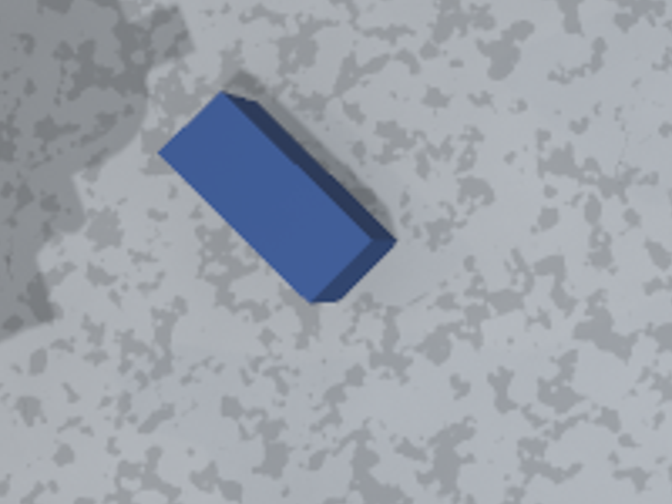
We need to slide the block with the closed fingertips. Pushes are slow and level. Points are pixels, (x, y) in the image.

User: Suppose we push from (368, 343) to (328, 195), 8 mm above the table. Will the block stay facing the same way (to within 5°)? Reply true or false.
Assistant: false
